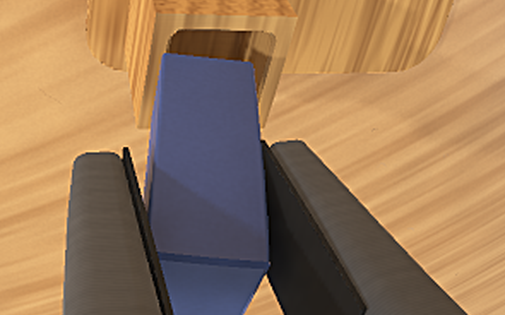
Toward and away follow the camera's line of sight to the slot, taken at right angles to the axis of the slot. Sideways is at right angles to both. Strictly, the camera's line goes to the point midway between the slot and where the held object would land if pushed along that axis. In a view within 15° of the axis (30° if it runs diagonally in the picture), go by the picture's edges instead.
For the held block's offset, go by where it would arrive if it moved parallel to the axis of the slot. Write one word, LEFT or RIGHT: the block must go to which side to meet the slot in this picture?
RIGHT
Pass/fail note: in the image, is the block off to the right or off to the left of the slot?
Off to the left
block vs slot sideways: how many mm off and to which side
3.0 mm, left
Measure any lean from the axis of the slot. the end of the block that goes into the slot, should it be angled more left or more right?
left
